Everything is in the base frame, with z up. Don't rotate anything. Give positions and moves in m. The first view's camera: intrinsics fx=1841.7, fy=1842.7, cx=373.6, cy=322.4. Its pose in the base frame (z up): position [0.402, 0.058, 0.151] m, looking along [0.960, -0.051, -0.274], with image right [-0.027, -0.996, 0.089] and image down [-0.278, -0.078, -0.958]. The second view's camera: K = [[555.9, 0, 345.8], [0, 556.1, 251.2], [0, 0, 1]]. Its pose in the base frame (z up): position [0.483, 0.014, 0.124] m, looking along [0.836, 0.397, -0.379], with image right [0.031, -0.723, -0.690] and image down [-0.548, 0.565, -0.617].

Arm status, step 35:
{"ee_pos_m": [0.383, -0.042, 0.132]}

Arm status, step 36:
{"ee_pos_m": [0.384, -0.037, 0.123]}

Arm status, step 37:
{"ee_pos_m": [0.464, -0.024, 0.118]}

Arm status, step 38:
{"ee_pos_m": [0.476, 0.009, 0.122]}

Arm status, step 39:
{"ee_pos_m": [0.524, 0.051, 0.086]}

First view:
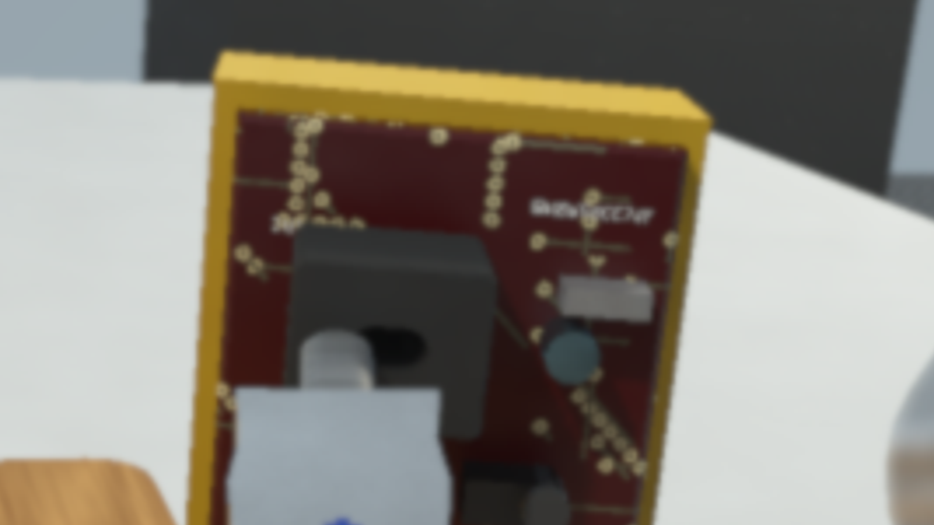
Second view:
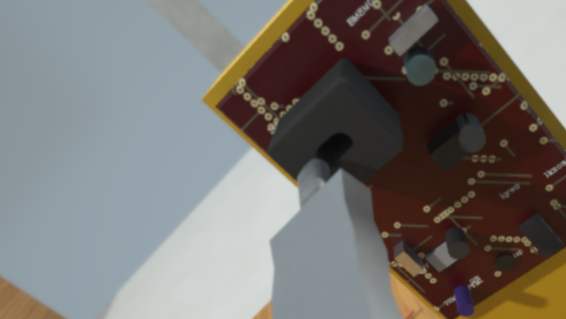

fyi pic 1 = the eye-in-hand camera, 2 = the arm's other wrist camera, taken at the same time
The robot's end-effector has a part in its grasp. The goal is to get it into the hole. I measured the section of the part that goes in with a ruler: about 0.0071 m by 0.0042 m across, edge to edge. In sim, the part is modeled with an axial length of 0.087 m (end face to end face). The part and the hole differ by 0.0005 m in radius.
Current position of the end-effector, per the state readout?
[0.524, 0.051, 0.086]
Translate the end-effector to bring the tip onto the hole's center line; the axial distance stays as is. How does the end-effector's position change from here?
[0.000, -0.005, -0.001]
